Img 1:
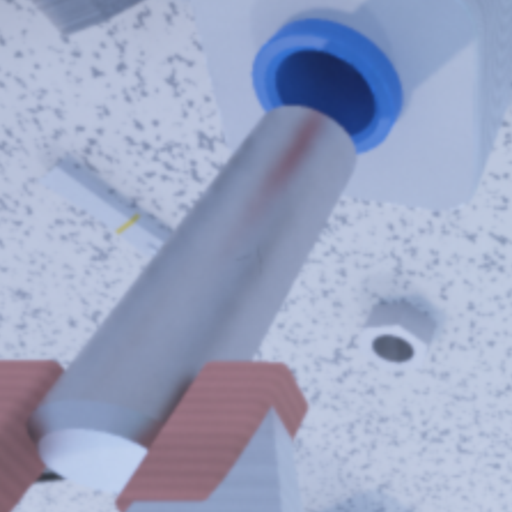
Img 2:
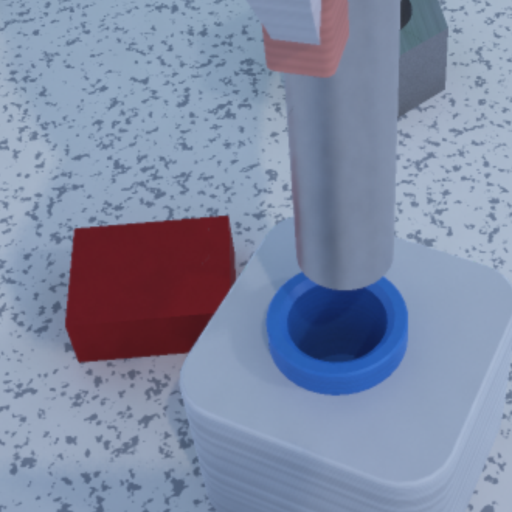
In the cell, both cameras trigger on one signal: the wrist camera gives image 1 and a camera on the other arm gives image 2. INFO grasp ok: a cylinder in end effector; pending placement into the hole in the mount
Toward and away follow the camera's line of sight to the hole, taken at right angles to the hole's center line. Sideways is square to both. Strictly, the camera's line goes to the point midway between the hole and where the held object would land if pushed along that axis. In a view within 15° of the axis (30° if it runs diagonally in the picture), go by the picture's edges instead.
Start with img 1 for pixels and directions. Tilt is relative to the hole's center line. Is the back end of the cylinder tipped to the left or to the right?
right
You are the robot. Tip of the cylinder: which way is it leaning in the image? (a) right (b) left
b
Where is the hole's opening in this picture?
(323, 98)
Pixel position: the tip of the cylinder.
(311, 142)
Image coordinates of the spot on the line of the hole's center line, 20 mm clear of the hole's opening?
(275, 161)
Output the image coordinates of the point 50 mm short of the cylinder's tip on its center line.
(159, 376)
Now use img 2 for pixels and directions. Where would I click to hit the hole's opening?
(337, 316)
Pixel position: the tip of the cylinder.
(345, 261)
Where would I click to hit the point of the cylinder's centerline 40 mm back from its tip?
(341, 64)
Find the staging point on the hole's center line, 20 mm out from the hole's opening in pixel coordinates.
(332, 239)
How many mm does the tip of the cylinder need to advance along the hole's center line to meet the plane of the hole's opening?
12 mm
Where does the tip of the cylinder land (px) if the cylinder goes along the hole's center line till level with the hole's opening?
(347, 307)
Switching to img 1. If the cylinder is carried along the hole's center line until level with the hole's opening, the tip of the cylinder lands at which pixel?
(338, 105)
